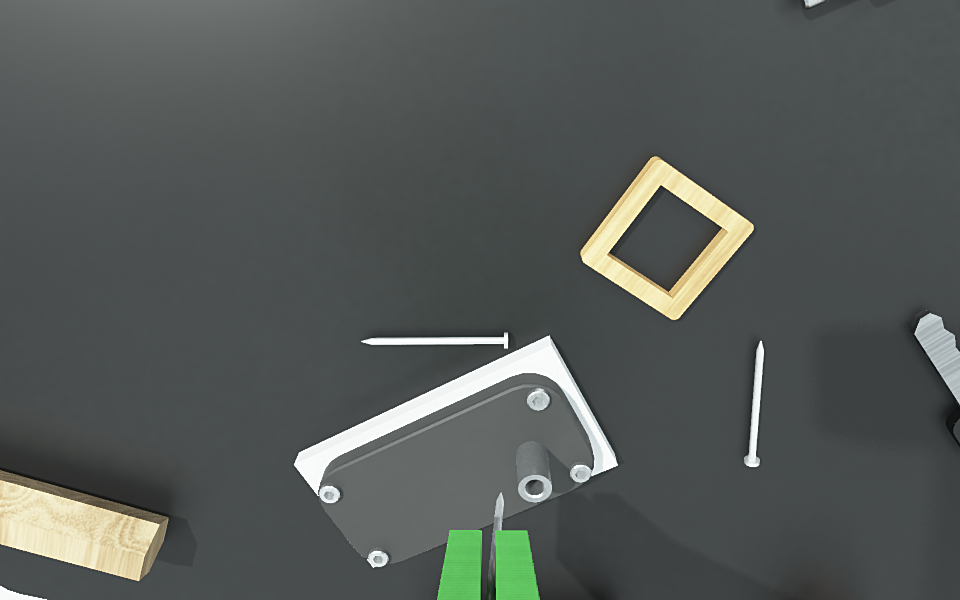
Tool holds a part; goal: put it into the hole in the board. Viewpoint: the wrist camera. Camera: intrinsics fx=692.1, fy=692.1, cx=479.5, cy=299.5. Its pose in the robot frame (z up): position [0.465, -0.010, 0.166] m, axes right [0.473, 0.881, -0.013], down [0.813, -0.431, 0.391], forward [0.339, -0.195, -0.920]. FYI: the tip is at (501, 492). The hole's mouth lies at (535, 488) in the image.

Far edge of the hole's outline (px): (535, 496)
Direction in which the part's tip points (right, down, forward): [0.11, -0.53, 0.84]
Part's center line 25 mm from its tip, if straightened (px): (502, 569)
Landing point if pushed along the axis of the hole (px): (501, 486)
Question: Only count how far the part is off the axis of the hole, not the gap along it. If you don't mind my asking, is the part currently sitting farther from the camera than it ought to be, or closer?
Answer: closer
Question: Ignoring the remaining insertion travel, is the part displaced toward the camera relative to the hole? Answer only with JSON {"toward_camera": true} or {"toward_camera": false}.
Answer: {"toward_camera": true}
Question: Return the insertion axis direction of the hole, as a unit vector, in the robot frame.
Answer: [0.00, 0.00, -1.00]
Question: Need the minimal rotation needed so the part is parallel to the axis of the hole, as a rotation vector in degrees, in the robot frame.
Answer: [-9, -6, 0]
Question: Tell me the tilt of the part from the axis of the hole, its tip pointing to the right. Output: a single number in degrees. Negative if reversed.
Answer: 6.0
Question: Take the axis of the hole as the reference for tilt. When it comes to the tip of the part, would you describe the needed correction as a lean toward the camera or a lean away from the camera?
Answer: Away
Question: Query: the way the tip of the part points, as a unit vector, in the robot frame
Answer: [-0.10, 0.16, -0.98]
